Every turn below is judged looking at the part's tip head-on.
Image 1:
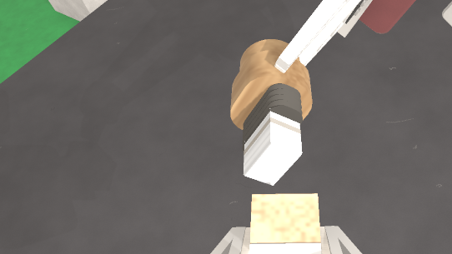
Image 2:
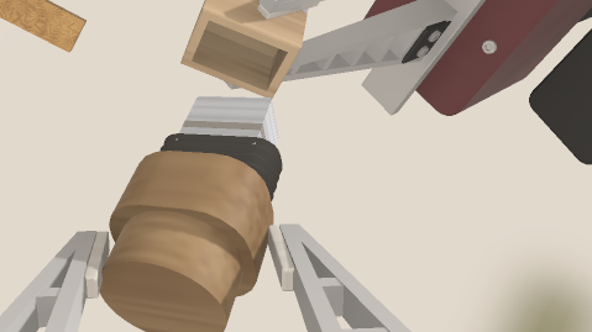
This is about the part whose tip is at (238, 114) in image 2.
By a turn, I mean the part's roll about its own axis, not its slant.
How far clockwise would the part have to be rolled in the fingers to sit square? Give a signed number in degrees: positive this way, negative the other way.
-13
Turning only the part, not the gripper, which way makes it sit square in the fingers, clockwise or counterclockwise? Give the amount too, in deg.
Counterclockwise, 13 degrees
